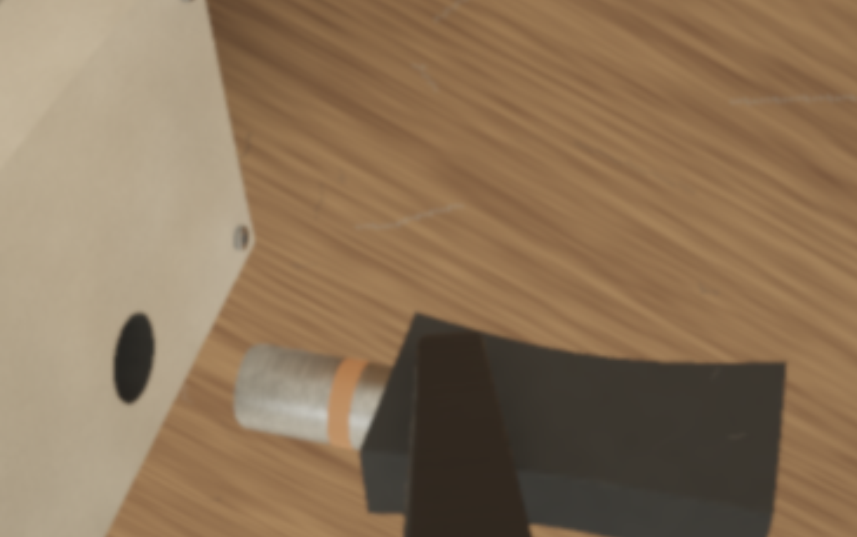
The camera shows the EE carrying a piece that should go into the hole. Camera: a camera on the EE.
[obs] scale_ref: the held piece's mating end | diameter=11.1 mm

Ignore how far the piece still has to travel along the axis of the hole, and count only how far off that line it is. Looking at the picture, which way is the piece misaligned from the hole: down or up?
Down
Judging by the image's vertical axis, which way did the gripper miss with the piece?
Down
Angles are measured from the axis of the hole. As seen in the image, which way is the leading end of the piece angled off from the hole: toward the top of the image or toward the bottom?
top
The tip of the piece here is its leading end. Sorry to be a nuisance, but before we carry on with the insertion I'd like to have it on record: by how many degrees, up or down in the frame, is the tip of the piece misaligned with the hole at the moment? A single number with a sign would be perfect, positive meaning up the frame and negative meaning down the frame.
+2°
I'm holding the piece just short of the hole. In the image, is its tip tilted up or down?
Up
